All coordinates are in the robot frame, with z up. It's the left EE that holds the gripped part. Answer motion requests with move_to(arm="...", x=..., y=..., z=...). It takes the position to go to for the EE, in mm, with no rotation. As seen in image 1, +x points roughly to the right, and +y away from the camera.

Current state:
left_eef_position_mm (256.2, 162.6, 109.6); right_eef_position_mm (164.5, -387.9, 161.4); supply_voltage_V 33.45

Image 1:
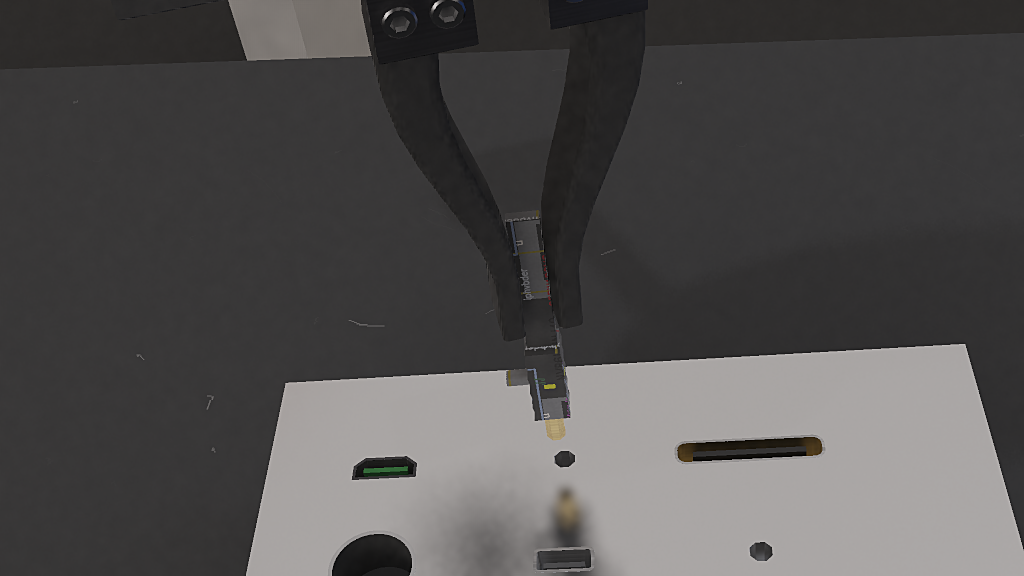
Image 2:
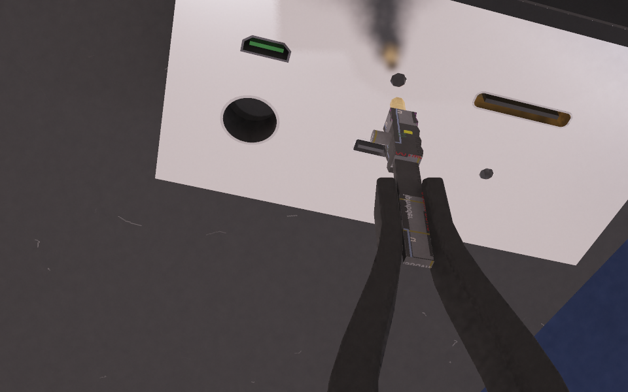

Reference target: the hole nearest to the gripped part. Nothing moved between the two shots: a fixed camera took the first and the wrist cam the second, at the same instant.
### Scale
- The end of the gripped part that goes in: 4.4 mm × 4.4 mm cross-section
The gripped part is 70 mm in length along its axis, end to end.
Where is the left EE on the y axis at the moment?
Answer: 162.6 mm
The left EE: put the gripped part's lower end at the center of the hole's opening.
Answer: move_to(arm="left", x=257.0, y=164.2, z=97.7)
